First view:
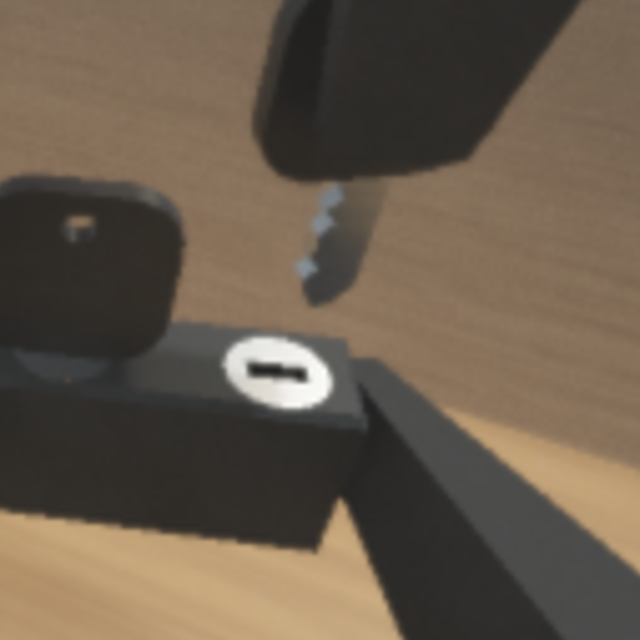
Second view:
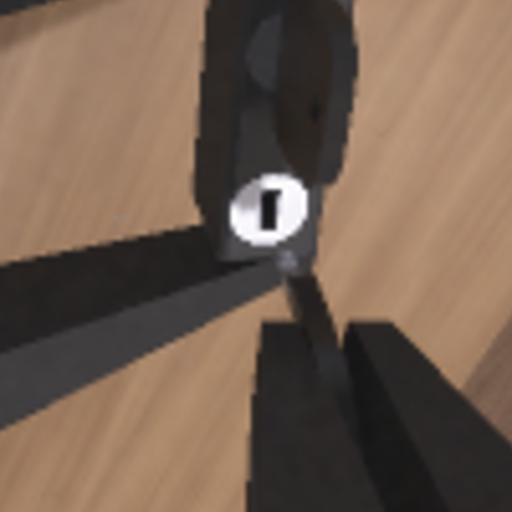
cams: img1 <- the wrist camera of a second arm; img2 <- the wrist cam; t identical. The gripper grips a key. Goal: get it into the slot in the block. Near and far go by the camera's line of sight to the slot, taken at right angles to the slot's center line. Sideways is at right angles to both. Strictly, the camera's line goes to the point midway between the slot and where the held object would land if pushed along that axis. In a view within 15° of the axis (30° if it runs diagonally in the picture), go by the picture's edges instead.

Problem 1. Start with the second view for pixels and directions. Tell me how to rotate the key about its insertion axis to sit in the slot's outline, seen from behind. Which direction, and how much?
Clockwise, 15 degrees

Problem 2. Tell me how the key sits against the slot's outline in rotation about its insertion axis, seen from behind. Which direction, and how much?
Counterclockwise, 15 degrees

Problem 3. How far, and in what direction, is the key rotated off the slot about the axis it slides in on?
15 degrees counterclockwise

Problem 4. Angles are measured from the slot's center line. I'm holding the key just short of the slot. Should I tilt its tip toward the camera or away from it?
Toward the camera.

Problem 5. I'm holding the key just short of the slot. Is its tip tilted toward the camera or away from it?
Away from the camera.

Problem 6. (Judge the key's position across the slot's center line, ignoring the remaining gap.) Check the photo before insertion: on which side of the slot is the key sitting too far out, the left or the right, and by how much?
The left, 1.3 mm

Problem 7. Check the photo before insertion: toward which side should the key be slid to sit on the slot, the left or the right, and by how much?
The right, 1.3 mm

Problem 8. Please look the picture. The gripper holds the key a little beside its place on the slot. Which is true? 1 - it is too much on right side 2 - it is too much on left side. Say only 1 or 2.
2

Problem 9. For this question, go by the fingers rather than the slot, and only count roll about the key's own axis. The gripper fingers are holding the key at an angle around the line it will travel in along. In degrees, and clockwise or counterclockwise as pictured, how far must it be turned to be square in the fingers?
15 degrees, clockwise

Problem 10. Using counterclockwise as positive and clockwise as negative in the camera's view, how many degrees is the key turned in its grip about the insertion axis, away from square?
+15°

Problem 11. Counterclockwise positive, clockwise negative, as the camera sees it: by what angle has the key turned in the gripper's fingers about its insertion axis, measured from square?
15°

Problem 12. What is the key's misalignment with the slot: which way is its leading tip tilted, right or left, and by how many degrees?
Right, 3 degrees
